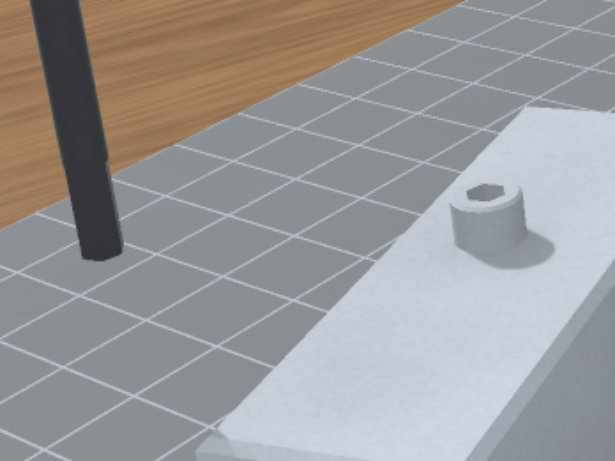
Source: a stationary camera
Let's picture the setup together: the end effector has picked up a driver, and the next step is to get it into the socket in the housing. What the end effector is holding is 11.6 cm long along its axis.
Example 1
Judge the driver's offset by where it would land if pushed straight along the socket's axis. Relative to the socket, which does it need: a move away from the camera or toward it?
away

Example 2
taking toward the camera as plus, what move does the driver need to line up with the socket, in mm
-16 mm

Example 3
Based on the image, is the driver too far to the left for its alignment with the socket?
Yes

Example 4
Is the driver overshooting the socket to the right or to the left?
left
